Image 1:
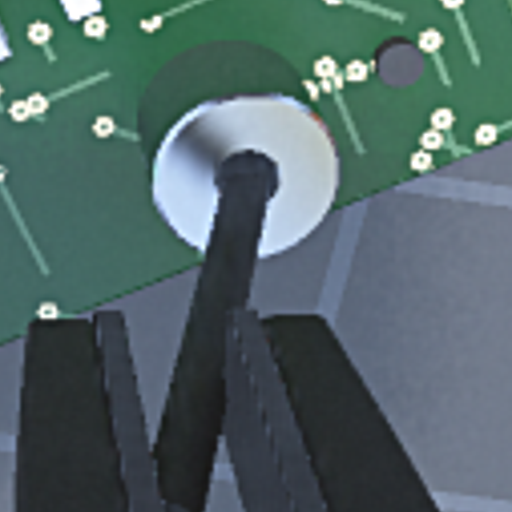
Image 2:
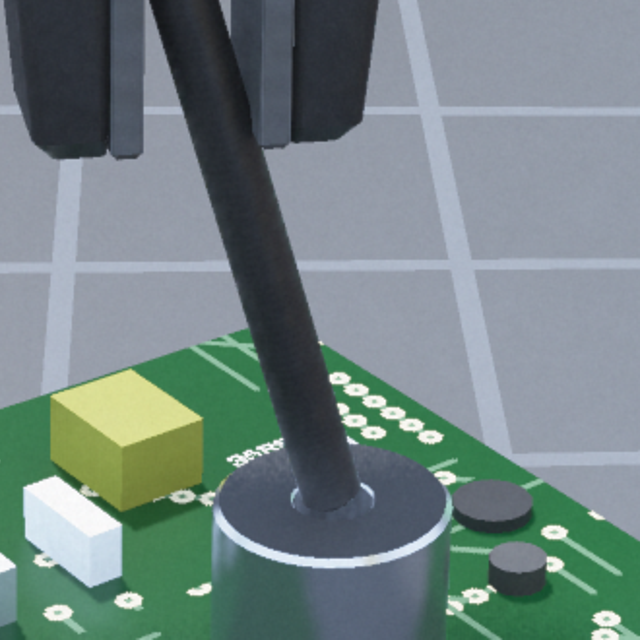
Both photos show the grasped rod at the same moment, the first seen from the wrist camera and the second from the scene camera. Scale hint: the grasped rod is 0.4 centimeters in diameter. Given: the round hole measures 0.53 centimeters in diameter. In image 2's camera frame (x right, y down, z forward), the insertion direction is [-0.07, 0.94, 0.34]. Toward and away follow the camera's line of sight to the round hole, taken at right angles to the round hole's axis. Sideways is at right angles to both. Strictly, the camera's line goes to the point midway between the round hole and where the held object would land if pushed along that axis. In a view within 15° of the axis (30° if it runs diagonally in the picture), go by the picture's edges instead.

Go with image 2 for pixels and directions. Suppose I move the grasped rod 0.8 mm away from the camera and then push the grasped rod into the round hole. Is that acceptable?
Not yet. Tilt the grasped rod's tail end 15.3° right and 5.9° away from the camera, pivoting on its tip. Then make that move, and guide it straight in.
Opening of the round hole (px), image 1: (247, 179)
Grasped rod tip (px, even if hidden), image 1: (245, 191)
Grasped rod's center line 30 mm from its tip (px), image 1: (196, 402)
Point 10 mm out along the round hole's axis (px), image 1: (270, 237)
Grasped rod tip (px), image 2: (332, 497)
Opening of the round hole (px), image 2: (333, 498)
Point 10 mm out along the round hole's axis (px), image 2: (337, 363)
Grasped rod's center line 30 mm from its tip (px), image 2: (216, 108)
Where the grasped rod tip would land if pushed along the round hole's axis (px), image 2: (332, 504)
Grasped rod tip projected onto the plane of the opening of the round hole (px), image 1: (244, 187)
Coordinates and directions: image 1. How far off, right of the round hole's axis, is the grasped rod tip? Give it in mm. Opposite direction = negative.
-0.5
